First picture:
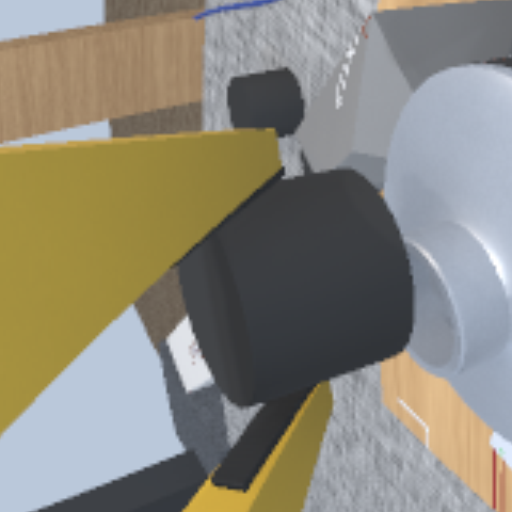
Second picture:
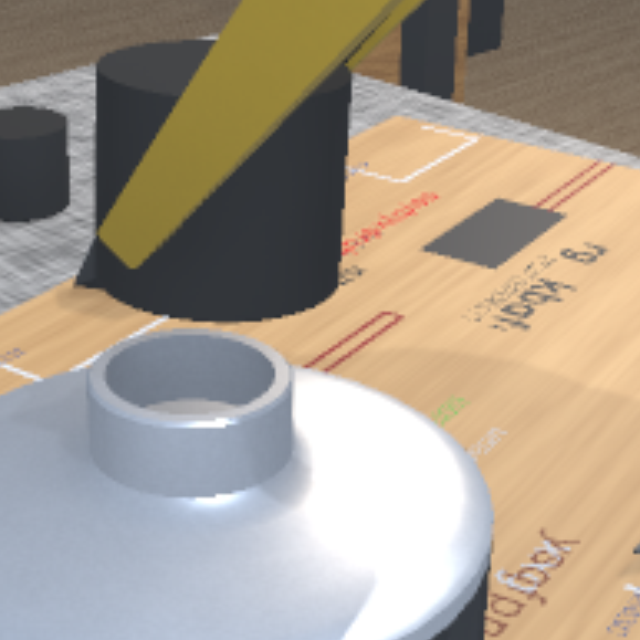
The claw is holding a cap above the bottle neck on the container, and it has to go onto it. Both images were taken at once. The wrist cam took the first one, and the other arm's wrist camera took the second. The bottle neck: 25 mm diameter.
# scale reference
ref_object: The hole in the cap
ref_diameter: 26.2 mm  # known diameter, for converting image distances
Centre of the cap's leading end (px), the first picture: (362, 263)
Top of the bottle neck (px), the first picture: (417, 309)
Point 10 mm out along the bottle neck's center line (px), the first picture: (366, 329)
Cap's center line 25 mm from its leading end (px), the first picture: (217, 302)
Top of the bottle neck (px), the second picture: (190, 372)
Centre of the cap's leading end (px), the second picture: (216, 275)
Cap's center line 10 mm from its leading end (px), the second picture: (219, 198)
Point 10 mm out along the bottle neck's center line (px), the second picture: (188, 296)
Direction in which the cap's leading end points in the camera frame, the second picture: [-0.08, 0.95, 0.29]
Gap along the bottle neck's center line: 8.2 mm
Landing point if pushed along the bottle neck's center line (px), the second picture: (216, 335)
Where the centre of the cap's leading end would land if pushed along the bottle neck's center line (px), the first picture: (405, 249)
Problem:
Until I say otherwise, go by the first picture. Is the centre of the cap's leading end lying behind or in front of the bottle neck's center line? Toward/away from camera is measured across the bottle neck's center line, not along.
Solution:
In front
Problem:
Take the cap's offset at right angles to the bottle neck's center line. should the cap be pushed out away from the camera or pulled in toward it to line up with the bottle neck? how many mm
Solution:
pushed out away from the camera, 3.8 mm
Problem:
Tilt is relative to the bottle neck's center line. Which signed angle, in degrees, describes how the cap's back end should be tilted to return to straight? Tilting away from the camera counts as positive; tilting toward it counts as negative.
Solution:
+2°
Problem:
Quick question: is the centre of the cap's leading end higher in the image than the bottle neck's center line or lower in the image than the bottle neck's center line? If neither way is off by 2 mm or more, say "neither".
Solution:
Higher
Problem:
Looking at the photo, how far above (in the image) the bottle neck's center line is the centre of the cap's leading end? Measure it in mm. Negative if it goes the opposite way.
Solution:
9.8
